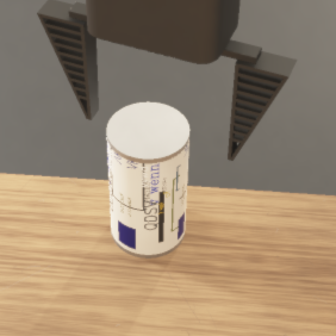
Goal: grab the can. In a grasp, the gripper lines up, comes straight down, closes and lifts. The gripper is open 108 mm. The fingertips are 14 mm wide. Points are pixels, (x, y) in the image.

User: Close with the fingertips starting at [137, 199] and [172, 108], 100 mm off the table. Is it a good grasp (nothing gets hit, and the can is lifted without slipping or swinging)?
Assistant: Yes
